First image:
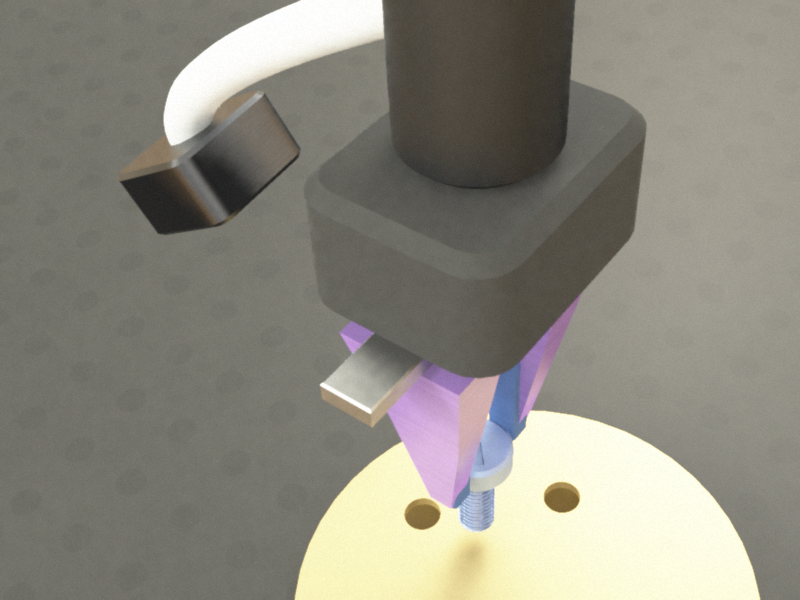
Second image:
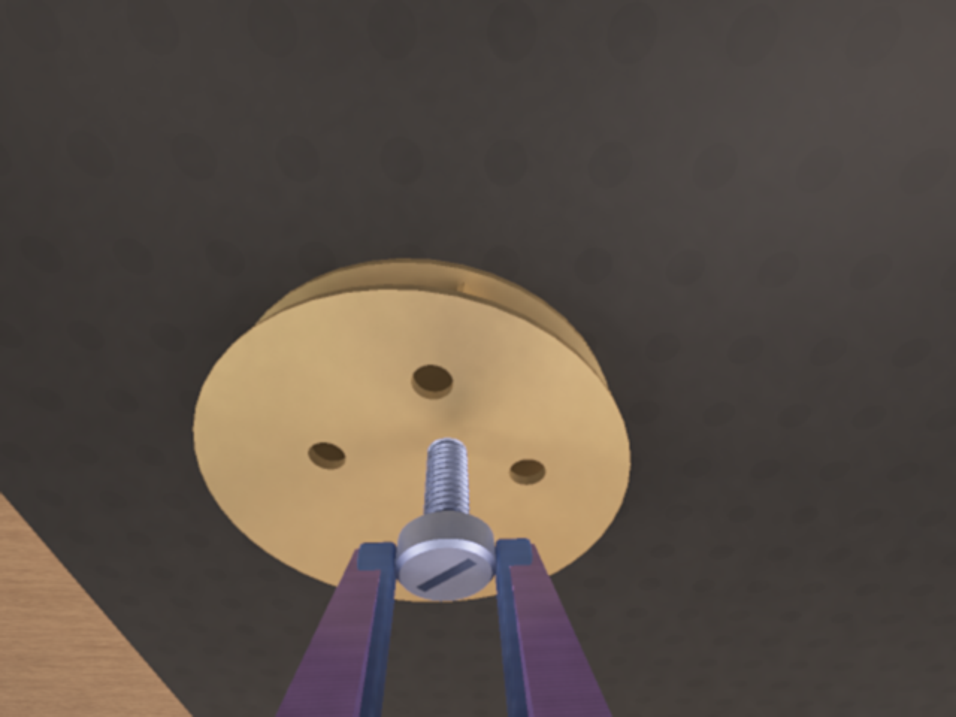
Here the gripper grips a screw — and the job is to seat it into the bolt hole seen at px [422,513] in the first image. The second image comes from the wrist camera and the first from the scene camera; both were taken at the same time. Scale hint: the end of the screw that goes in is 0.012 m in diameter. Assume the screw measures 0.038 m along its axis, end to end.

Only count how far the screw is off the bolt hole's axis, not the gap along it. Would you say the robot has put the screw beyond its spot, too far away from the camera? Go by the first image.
No

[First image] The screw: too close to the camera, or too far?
Too close

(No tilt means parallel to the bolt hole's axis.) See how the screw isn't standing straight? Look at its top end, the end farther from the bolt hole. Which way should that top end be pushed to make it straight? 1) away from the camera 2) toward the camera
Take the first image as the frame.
2

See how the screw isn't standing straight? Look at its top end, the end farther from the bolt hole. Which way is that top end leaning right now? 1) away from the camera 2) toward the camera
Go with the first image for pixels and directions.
1

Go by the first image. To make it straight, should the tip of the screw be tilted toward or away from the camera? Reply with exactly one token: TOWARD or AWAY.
AWAY

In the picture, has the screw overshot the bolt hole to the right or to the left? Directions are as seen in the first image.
It has overshot to the right.

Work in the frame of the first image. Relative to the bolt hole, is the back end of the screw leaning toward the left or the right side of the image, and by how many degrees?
Toward the right side, 3 degrees
